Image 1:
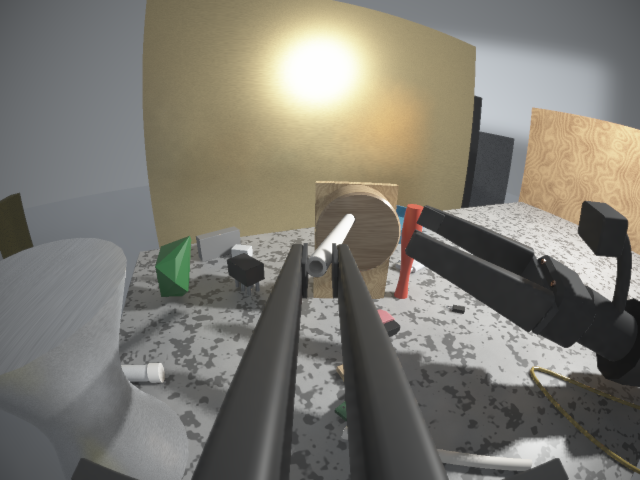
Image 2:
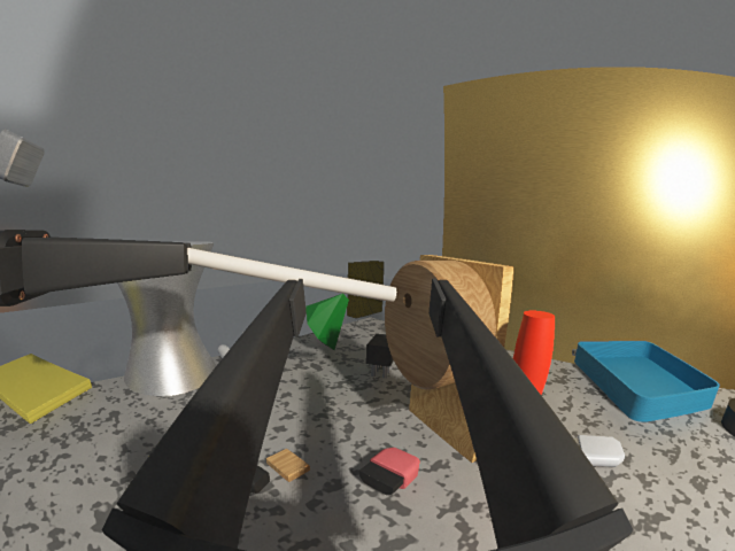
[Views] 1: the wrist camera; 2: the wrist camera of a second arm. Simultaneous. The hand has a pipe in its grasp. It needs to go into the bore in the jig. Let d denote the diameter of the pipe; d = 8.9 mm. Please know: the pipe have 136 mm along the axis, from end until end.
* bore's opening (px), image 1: (350, 219)
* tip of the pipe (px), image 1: (349, 219)
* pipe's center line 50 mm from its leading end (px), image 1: (342, 229)
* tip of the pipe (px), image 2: (393, 294)
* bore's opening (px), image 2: (407, 300)
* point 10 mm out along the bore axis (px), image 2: (393, 301)
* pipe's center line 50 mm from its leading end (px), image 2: (310, 279)
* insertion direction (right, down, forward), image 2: [0.90, -0.03, 0.42]
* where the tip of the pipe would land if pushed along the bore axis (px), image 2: (406, 293)
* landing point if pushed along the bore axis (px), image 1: (348, 215)
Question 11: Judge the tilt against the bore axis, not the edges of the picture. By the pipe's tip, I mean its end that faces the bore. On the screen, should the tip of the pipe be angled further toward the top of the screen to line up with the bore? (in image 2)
Yes
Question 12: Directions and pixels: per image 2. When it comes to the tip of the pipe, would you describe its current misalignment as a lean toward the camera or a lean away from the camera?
Toward
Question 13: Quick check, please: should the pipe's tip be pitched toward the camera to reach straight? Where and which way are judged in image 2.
No
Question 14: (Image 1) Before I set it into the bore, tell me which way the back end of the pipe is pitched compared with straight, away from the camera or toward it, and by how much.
Toward the camera by 14°
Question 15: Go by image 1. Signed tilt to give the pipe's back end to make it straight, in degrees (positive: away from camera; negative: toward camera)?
+14°
